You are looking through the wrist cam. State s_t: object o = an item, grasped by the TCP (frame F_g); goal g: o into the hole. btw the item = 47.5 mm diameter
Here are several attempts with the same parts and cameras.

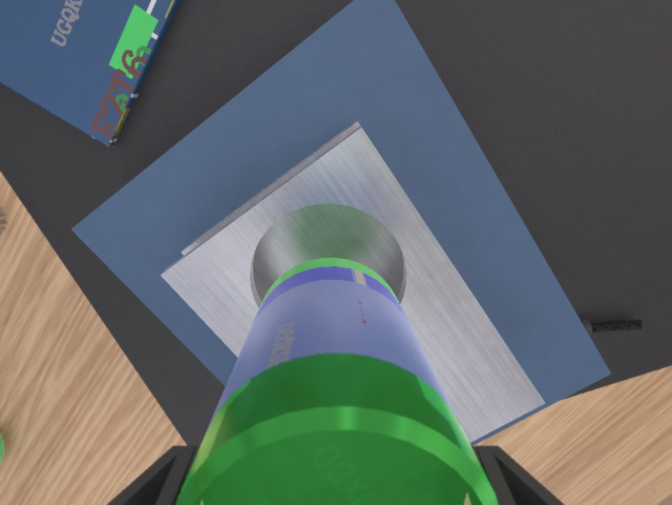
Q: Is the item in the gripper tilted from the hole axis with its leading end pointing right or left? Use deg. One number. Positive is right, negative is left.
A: -1

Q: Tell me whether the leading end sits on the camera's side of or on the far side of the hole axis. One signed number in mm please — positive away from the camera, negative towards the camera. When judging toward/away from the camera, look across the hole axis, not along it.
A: 8.0
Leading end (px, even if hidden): (330, 326)
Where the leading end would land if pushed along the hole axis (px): (330, 300)
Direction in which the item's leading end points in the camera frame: [-0.02, -0.23, 0.97]
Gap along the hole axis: 19.2 mm

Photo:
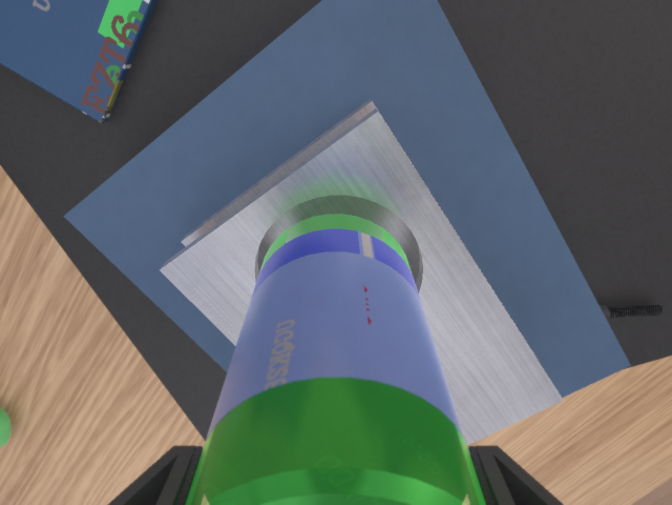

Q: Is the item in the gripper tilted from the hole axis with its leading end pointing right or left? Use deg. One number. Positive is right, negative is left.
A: 0

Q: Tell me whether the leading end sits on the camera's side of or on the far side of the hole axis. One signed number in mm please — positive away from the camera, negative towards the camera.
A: -2.8
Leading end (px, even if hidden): (335, 281)
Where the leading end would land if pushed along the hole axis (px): (335, 268)
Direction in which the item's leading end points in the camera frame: [0.00, -0.45, 0.89]
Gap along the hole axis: 8.9 mm
